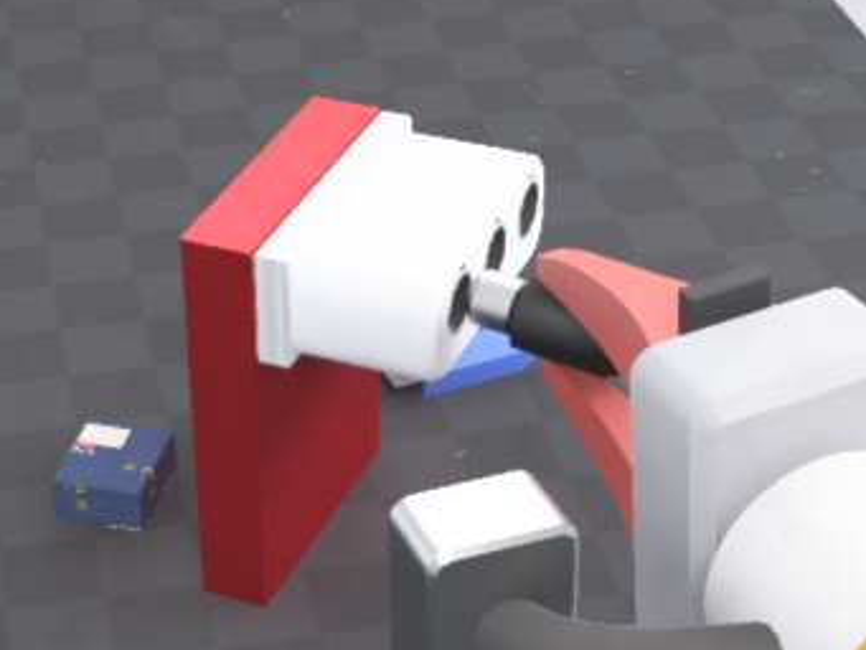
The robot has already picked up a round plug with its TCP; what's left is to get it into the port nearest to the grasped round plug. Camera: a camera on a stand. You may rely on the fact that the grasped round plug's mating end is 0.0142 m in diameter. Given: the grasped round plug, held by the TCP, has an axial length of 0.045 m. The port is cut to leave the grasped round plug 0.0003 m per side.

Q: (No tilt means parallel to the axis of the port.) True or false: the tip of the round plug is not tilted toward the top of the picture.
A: False
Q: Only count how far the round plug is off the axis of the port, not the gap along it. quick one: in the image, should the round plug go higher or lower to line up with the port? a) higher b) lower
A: b
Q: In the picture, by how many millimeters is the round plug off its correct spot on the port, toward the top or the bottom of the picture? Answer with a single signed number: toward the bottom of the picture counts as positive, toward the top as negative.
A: -2.6 mm
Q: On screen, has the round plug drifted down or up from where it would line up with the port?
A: Up
